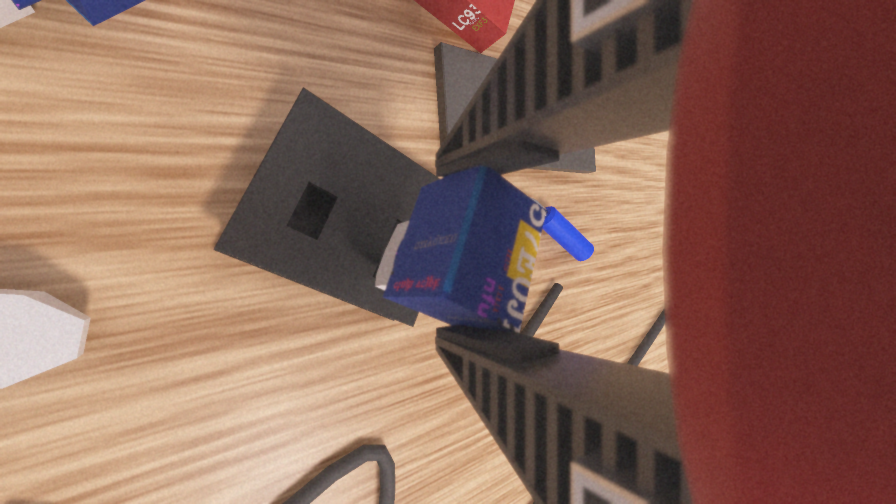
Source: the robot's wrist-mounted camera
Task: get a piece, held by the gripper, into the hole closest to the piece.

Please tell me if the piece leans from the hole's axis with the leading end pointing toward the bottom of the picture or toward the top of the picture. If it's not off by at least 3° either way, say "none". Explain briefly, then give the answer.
Leading end at (388, 264)
50 mm back along its center line: (480, 250)
If it were straight, that would be at (470, 265)
The difference has a component of 15.2 px toward the top of the picture
At about 3.99 px/mm, that's 15.2 / 3.99 = 3.8 mm
Its rear end leans asin(3.8 / 50) = 4° that way, so its leading end points toward the bottom of the picture
Answer: Down
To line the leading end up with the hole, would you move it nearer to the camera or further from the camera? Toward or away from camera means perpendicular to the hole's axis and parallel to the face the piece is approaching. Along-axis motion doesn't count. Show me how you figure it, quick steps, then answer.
Leading end at (388, 264), hole at (402, 255)
Gap along the axis ≈ 7.4 mm
Pushed straight in, it lands at (380, 264)
Its miss has a component of 22.0 px nearer to the camera
Scale that way ≈ 2.39 px/mm
Offset = 22.0 / 2.39 = 9.2 mm
Answer: Further
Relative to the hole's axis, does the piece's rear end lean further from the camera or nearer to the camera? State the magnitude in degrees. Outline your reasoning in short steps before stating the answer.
Leading end at (388, 264)
50 mm back along its center line: (480, 250)
If it were straight, that would be at (470, 265)
The difference has a component of 10.9 px further from the camera
At about 3.18 px/mm, that's 10.9 / 3.18 = 3.4 mm
Its rear end leans asin(3.4 / 50) = 4° that way, so its leading end points nearer to the camera
Answer: Further, 4°
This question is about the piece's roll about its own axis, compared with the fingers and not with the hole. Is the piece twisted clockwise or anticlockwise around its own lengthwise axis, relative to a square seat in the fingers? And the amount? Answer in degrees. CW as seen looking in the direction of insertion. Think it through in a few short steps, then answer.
Across its leading end, its midline runs from (383, 277) to (392, 252)
Square in the fingers, that would run from (388, 278) to (387, 251)
So it's rolled about 25° clockwise
Answer: Clockwise, 25°
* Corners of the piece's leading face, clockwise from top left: (385, 248), (399, 255), (390, 280), (376, 274)
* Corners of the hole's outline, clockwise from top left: (397, 218), (429, 236), (406, 292), (372, 276)
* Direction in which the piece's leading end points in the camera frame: [-0.60, 0.10, 0.79]
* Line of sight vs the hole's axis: 26°
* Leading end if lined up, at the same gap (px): (410, 255)
